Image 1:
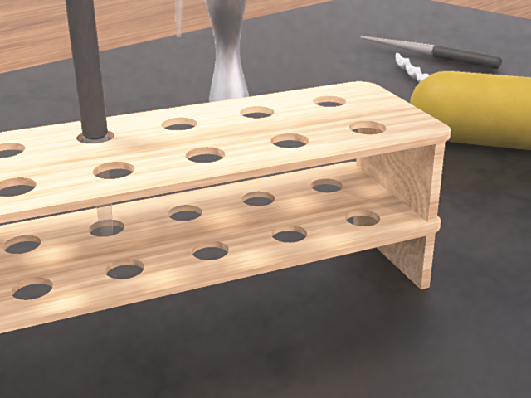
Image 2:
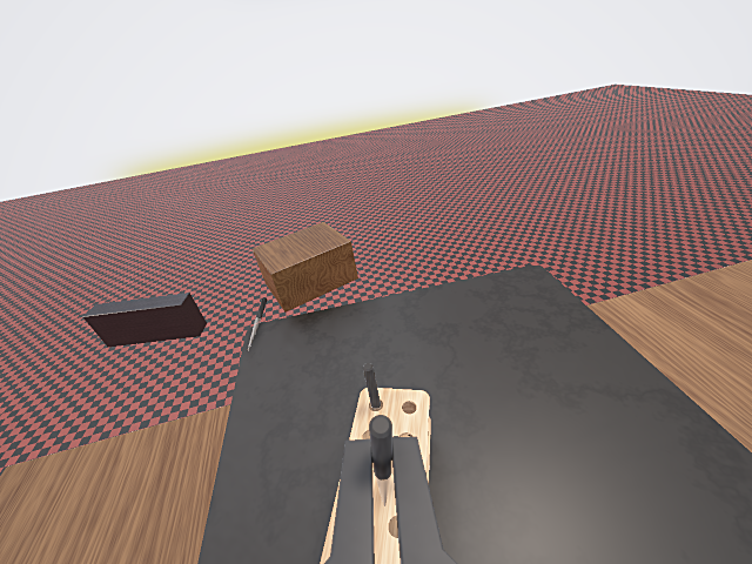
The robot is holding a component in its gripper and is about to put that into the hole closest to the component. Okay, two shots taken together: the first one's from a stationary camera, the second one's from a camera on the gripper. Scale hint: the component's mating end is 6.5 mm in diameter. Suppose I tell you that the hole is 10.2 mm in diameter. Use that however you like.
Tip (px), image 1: [178, 36]
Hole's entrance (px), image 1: [179, 123]
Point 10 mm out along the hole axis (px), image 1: [177, 89]
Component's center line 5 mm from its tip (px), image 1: [179, 17]
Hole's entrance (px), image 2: [397, 526]
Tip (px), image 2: [384, 504]
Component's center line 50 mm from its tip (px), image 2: [382, 471]
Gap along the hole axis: 26 mm
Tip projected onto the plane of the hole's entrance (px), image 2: [390, 525]
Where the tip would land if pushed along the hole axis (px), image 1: [184, 128]

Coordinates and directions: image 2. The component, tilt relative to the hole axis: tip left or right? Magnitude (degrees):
Left, 3°

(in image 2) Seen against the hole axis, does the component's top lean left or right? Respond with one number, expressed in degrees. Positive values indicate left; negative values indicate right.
-3

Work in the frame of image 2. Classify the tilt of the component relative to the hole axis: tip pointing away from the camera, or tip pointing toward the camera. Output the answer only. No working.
Away

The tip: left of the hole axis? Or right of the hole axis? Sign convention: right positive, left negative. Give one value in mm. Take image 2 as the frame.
-4

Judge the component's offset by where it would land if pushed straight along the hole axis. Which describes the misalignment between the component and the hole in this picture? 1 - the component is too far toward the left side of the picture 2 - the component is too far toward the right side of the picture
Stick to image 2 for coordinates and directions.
1

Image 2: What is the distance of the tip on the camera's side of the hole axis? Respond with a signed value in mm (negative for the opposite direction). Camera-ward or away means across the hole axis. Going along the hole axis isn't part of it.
-1
